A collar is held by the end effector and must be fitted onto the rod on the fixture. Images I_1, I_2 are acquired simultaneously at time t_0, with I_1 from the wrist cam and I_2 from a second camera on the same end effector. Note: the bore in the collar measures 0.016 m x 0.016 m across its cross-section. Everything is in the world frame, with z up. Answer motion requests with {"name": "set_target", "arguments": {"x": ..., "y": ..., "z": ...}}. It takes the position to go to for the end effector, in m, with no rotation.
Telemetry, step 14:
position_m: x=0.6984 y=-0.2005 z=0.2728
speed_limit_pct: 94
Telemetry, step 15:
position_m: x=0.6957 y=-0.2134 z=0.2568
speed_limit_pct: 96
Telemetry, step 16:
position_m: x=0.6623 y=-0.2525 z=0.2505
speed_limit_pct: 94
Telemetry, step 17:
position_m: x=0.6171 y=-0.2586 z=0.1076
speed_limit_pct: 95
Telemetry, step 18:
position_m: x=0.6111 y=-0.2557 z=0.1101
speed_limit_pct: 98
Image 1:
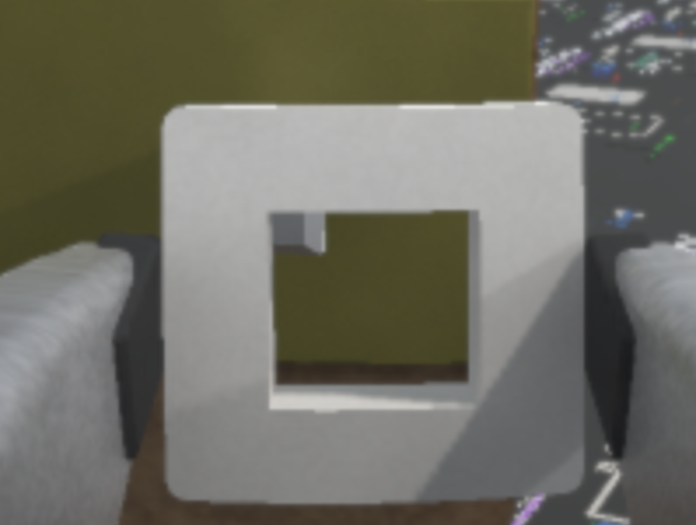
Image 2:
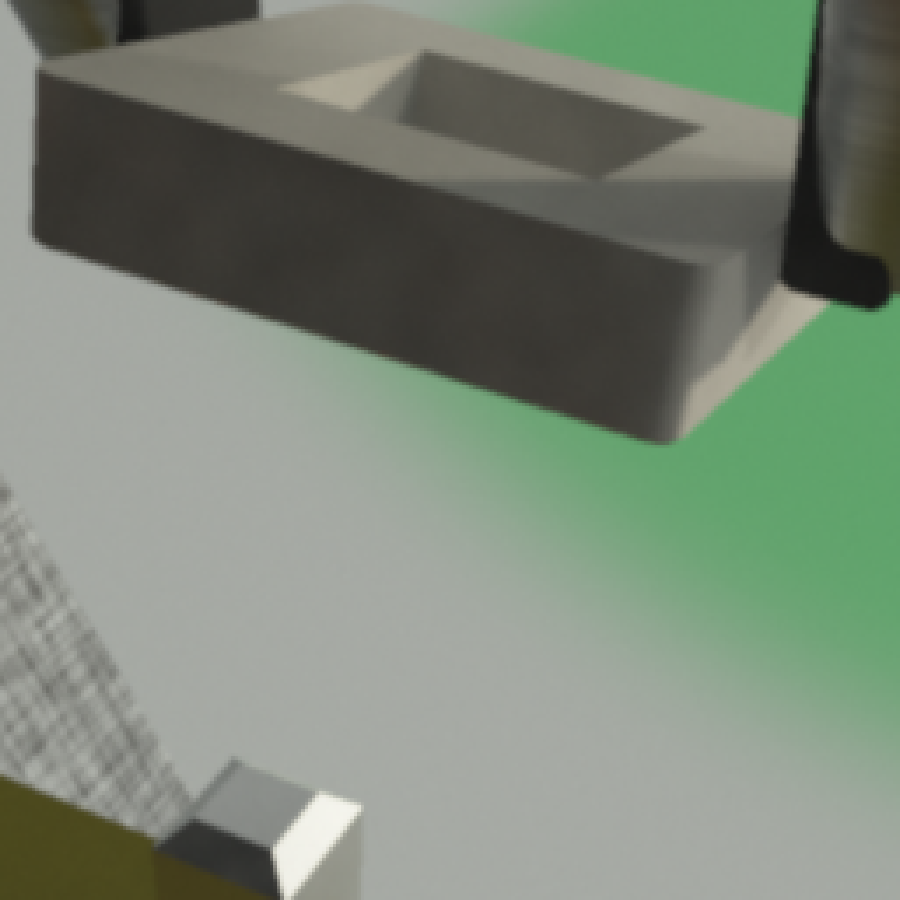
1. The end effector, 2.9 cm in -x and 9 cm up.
{"name": "set_target", "arguments": {"x": 0.5821, "y": -0.2557, "z": 0.2001}}
